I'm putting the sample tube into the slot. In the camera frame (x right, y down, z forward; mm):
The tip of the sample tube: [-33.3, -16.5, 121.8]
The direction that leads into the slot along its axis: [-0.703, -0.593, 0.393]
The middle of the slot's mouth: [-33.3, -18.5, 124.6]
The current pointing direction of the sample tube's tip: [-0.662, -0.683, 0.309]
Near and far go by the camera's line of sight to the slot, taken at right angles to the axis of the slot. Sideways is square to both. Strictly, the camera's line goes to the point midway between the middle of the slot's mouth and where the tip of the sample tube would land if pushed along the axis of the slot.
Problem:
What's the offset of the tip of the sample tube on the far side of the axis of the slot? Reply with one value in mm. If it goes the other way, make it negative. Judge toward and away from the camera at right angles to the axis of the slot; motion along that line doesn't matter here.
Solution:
-1.8

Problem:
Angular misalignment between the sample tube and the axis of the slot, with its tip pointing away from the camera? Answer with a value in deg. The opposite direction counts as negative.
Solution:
-6

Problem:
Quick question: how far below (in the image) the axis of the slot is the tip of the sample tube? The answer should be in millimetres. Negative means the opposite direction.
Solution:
+1.7

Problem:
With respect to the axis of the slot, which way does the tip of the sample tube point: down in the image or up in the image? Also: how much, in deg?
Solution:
Up, 5 degrees
